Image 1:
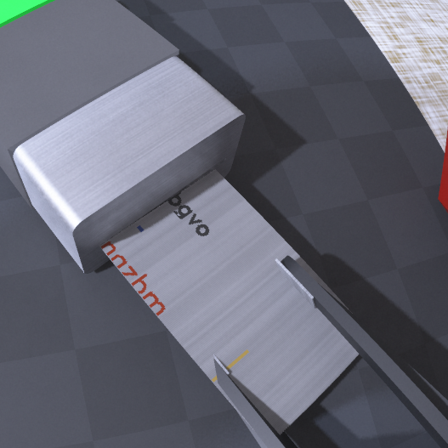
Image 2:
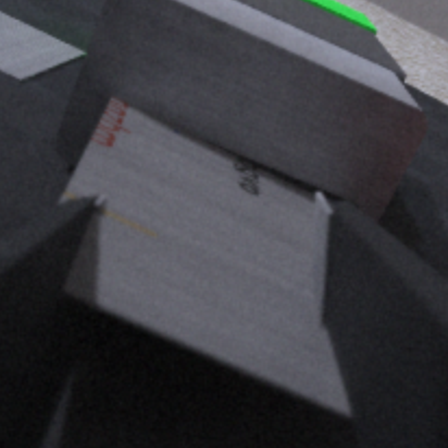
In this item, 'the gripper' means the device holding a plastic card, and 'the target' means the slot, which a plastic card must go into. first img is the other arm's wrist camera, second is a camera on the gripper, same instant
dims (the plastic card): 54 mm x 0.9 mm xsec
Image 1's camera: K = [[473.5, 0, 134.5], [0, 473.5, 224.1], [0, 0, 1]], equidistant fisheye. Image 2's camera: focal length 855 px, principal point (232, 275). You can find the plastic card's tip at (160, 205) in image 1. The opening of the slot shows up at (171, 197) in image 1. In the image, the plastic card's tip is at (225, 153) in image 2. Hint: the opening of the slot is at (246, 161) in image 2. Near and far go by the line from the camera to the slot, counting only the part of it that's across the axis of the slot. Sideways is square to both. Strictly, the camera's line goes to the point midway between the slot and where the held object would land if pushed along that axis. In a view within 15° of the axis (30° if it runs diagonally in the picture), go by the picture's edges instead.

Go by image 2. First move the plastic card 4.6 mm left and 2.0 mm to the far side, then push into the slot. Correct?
Not yet. That move goes the wrong way. Roll the plastic card 4° counterclockwise, as seen from its back end. Shift the plastic card 4.6 mm right and 2.0 mm to the far side. Then slide it straight in.
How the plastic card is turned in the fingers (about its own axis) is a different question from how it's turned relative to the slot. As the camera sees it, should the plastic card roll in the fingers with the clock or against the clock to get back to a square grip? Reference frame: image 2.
against the clock
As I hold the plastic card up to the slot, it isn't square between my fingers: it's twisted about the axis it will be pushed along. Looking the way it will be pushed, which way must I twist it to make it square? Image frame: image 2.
Counterclockwise
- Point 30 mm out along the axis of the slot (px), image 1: (226, 257)
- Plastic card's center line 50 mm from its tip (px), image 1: (255, 310)
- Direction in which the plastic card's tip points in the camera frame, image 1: [-0.61, -0.70, 0.35]
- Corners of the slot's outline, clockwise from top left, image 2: (133, 110), (357, 203), (353, 210), (131, 117)
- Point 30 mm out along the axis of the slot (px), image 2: (249, 212)
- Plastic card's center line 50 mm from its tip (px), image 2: (223, 246)
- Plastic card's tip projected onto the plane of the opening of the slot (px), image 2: (225, 153)
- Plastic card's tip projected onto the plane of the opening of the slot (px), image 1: (160, 205)
